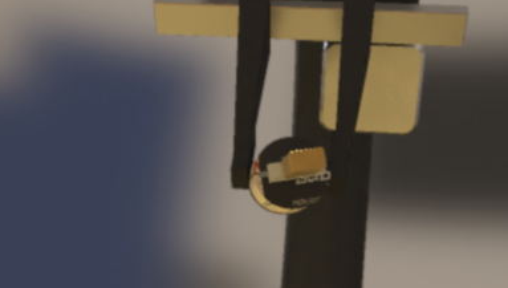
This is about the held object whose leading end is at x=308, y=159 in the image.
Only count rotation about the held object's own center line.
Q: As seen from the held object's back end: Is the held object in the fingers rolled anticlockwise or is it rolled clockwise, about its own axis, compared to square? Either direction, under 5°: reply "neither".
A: Clockwise

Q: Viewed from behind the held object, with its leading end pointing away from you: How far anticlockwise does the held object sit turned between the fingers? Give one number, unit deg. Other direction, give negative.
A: -13.2
